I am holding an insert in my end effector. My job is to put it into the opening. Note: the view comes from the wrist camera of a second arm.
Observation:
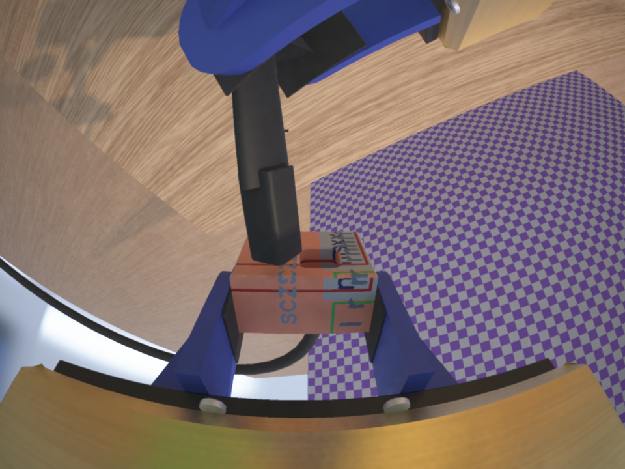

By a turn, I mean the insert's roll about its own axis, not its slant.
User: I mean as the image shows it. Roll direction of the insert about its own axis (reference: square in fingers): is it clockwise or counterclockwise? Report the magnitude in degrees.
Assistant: clockwise, 9 degrees
